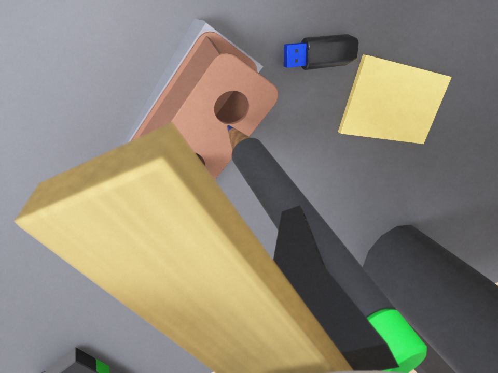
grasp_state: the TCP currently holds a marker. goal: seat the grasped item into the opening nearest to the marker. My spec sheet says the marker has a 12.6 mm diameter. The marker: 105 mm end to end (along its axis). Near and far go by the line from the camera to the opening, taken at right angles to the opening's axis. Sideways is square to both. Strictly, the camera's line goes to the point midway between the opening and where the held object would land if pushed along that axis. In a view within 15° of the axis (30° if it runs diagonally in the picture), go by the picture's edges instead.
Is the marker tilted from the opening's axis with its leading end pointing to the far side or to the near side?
Near side
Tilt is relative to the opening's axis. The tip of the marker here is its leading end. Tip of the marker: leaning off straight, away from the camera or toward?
Toward
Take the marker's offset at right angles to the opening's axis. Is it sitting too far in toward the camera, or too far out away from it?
Too far out away from it
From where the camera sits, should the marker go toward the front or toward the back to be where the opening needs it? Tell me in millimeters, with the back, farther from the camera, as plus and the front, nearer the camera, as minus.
-1.4 mm
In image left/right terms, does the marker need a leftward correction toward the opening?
No
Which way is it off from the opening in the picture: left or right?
Left
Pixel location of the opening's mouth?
(231, 108)
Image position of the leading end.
(228, 126)
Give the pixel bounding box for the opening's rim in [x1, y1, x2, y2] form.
[214, 90, 249, 124]
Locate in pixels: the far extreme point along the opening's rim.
(239, 121)
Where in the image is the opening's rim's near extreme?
(223, 93)
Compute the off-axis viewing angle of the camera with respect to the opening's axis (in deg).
28 degrees
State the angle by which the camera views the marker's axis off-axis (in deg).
35 degrees
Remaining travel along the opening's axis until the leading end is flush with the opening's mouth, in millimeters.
9.5 mm
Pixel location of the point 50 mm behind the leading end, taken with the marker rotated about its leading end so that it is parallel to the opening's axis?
(267, 201)
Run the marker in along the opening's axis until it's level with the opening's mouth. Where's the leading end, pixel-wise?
(223, 116)
